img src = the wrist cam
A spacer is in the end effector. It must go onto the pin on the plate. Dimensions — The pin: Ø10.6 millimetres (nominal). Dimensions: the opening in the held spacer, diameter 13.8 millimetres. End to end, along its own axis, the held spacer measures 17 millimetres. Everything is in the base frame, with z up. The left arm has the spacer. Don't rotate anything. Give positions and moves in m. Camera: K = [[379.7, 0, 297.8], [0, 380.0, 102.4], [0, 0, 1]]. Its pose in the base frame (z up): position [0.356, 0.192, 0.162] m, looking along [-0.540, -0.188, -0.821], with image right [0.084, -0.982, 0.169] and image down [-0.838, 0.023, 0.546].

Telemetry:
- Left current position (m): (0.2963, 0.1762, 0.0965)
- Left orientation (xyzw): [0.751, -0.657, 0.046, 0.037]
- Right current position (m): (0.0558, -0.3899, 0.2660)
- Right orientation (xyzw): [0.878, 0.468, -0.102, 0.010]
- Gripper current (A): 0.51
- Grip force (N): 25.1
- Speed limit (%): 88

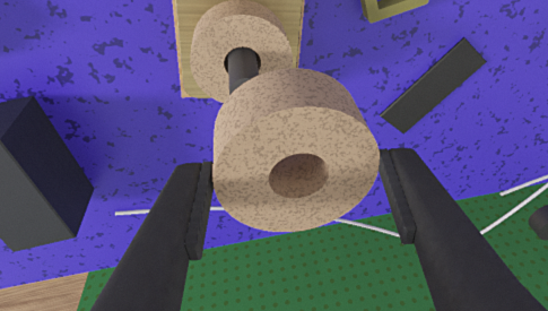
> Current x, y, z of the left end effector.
(0.2963, 0.1762, 0.0965)

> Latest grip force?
25.1 N

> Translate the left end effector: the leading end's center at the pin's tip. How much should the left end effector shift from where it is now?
(-0.0058, 0.0093, -0.0294)
